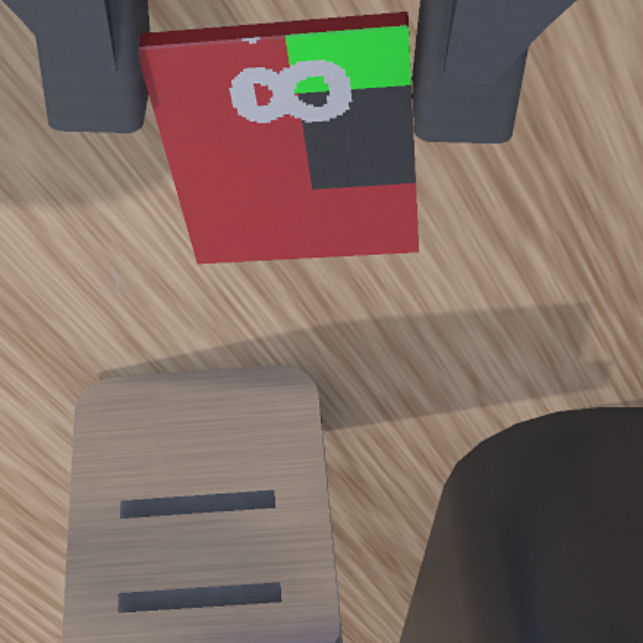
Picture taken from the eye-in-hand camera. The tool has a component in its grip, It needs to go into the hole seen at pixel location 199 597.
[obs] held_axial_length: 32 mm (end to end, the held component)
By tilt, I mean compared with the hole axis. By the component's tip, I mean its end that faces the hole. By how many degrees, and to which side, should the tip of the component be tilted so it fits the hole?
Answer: 5° to the left
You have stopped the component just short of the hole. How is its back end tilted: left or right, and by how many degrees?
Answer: Left, 5°
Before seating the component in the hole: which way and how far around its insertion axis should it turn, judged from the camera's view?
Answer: counterclockwise 5°
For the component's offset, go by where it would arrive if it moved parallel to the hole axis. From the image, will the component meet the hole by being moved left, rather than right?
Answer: Yes
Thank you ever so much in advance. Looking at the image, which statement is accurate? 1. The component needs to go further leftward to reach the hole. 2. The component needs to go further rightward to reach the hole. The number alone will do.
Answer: 1
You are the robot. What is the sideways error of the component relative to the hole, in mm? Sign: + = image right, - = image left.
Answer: +18.9 mm
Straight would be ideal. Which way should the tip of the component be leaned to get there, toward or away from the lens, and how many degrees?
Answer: Toward the lens, 7°
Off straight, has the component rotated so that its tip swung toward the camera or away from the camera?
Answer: Away from the camera
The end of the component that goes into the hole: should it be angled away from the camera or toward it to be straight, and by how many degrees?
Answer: Toward the camera, 7°
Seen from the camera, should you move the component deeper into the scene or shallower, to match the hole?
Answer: Deeper
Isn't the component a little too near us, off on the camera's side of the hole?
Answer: Yes
